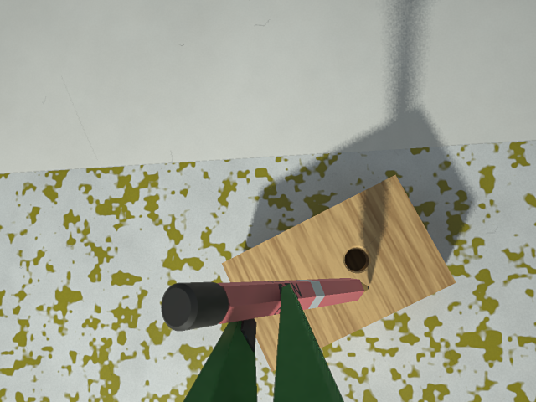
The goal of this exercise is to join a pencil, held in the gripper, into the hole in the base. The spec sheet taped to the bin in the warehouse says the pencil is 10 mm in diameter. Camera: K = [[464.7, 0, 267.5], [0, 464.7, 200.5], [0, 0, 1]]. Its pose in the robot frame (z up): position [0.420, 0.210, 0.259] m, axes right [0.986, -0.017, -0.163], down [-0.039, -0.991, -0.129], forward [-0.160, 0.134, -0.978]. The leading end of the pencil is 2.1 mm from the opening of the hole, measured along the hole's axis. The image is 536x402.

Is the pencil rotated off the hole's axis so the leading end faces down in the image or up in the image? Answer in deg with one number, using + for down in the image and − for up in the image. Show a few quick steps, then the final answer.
Leading end at (368, 287)
50 mm back along its center line: (325, 291)
If it were straight, that would be at (375, 295)
The difference has a component of 2.3 px up in the image
At about 2.89 px/mm, that's 2.3 / 2.89 = 0.8 mm
Its rear end leans asin(0.8 / 50) = 1° that way, so its leading end points down in the image
=> 1
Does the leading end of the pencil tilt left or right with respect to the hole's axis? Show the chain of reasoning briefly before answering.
Leading end at (368, 287)
50 mm back along its center line: (325, 291)
If it were straight, that would be at (375, 295)
The difference has a component of 49.4 px left
At about 2.88 px/mm, that's 49.4 / 2.88 = 17.2 mm
Its rear end leans asin(17.2 / 50) = 20° that way, so its leading end points right
=> Right
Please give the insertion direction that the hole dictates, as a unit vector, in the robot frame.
[0.00, 0.00, -1.00]
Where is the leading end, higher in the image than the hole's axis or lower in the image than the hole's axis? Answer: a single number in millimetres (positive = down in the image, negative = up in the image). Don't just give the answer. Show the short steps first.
Leading end at (368, 287), hole at (357, 259)
Gap along the axis ≈ 2.1 mm
Pushed straight in, it lands at (367, 287)
Its miss has a component of 27.9 px down in the image
Scale that way ≈ 2.21 px/mm
Offset = 27.9 / 2.21 = 12.6 mm
=> 12.6
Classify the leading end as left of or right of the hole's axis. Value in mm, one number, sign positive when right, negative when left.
4.6
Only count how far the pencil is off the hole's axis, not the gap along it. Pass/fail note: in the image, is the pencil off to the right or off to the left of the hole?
Off to the right
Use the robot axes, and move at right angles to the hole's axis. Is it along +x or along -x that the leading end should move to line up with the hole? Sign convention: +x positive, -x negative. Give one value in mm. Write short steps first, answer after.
Move right ≈ -4.6 mm, along [1.00, -0.02, 0.00]
Move down in the image ≈ -12.6 mm, along [-0.02, -1.00, 0.00]
x: -4.6 × 1.0 + -12.6 × -0.02 = -4.3 mm
=> -4.3
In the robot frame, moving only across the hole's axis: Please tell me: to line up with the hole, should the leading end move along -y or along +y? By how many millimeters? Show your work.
Move right ≈ -4.6 mm, along [1.00, -0.02, 0.00]
Move down in the image ≈ -12.6 mm, along [-0.02, -1.00, 0.00]
y: -4.6 × -0.02 + -12.6 × -1.0 = 12.7 mm
=> +y, 12.7 mm
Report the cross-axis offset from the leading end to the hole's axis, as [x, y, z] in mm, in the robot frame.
[-4.3, 12.7, 0.0]
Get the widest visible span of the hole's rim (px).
25 px
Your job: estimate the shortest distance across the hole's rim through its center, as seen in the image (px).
24 px
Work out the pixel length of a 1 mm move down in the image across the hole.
2.2
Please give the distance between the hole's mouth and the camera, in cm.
22.0 cm
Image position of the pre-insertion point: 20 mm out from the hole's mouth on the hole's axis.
(358, 259)
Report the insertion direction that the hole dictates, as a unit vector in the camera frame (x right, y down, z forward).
[0.16, 0.13, 0.98]
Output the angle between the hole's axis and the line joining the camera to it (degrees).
1°
